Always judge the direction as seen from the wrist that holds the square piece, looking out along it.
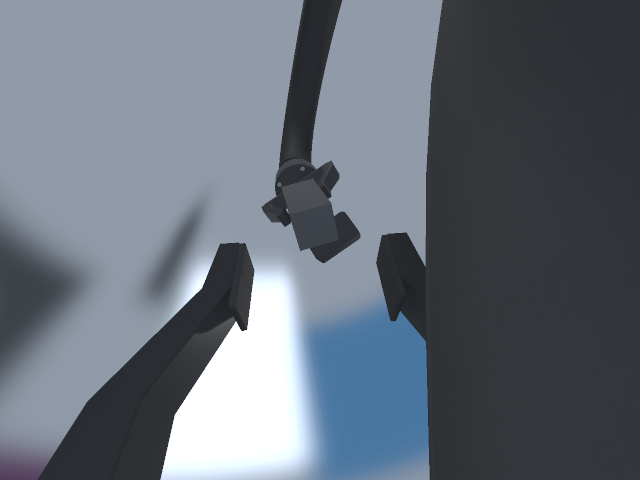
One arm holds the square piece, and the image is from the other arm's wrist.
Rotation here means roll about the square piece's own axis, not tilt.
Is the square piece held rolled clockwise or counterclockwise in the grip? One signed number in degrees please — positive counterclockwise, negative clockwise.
20.0
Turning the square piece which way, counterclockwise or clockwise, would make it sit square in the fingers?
Clockwise
